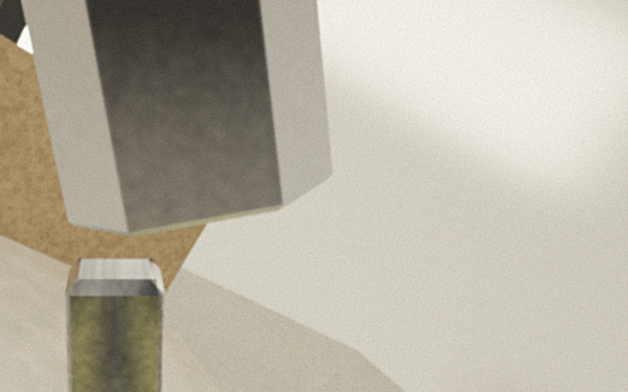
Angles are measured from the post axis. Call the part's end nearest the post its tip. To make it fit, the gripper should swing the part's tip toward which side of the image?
Left
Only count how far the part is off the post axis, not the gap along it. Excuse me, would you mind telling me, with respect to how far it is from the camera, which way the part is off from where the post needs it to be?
Too near the camera
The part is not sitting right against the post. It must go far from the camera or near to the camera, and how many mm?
Far from the camera, by 7 mm.
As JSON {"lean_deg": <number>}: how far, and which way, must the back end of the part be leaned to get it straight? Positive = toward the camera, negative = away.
{"lean_deg": 2}
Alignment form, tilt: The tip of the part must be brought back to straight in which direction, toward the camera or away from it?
The tip must be brought back 2° away from the camera.
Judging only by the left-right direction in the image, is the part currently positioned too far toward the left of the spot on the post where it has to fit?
No
